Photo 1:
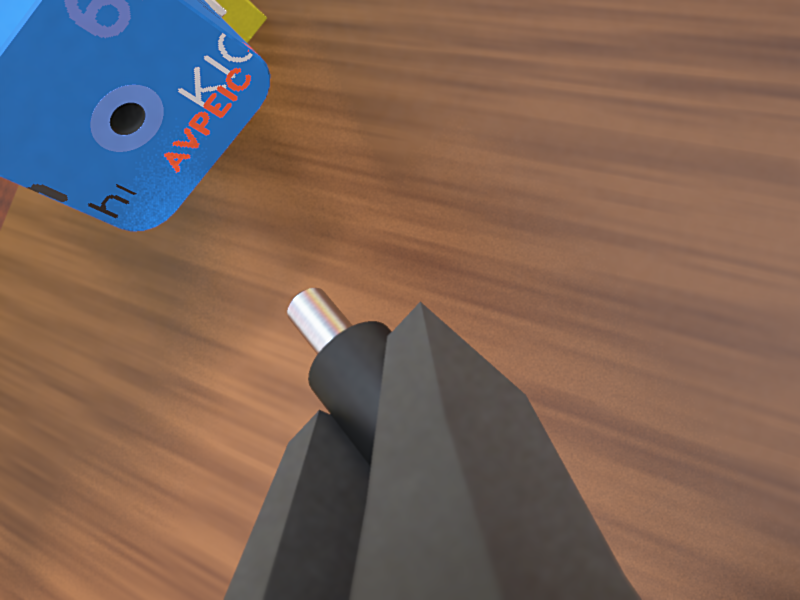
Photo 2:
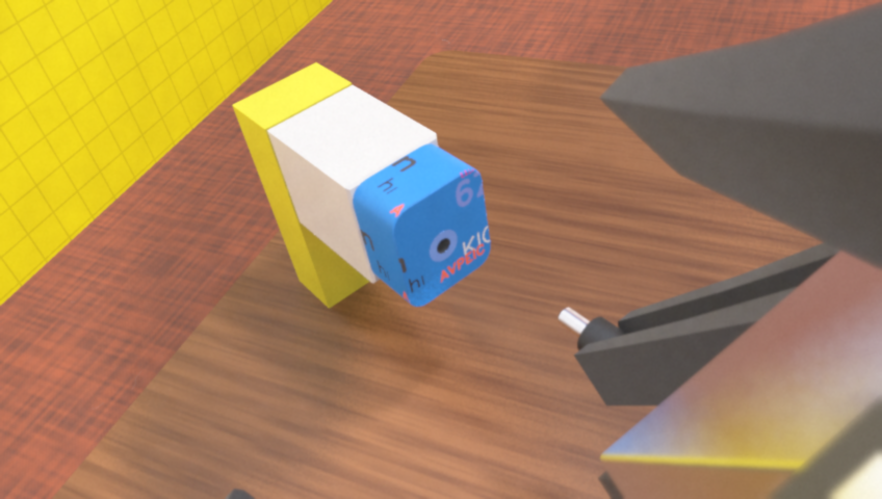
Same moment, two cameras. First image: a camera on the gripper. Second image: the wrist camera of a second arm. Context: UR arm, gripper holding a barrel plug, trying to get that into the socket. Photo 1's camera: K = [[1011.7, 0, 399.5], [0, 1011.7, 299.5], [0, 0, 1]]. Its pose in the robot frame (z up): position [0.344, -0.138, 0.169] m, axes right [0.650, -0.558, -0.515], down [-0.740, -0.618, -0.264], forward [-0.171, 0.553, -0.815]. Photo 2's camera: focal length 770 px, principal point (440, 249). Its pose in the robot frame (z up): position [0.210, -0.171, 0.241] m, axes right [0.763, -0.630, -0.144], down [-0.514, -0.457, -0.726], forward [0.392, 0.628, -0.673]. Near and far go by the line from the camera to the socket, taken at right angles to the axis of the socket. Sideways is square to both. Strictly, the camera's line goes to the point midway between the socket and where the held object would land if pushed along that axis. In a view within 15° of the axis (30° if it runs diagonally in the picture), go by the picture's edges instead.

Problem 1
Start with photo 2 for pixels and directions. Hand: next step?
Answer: Move the barrel plug 0.004 m down in the image and 0.001 m towards the camera. Then push it straight in.
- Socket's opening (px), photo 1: (127, 118)
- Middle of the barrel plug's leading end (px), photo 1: (303, 301)
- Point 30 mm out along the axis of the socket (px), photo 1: (217, 233)
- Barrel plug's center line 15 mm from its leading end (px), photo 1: (369, 381)
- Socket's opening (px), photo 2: (443, 245)
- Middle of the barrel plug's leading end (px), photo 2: (562, 314)
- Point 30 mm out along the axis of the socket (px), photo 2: (505, 290)
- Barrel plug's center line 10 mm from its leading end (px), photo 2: (588, 332)
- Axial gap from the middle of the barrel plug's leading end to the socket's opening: 0.050 m
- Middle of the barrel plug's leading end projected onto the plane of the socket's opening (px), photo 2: (451, 236)
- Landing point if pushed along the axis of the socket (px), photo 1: (135, 95)
